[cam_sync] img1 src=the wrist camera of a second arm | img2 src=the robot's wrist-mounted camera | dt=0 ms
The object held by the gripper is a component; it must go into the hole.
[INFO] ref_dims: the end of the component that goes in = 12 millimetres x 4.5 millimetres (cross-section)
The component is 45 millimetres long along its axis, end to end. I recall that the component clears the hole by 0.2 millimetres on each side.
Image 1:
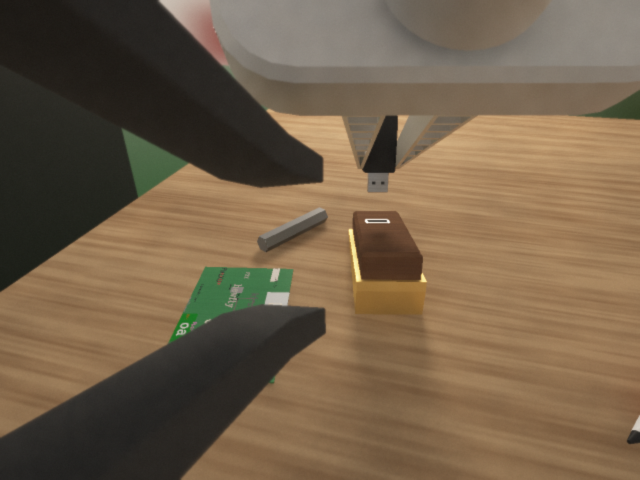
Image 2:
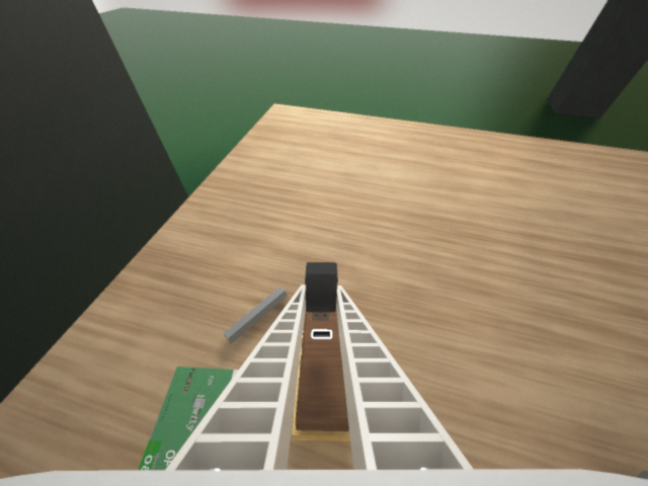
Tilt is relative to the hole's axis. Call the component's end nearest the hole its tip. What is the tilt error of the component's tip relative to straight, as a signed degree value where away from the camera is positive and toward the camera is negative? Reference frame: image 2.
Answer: -1.7°
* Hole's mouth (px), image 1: [377, 221]
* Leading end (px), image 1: [377, 191]
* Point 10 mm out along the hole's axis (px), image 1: [378, 205]
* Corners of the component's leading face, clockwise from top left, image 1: [366, 190], [386, 191], [387, 192], [367, 192]
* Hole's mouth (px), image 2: [321, 334]
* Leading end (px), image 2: [320, 318]
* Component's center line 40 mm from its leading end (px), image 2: [321, 273]
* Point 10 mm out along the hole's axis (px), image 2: [321, 325]
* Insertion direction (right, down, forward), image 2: [-0.01, 0.78, 0.63]
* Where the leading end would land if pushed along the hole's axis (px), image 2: [320, 333]
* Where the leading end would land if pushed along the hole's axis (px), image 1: [375, 221]
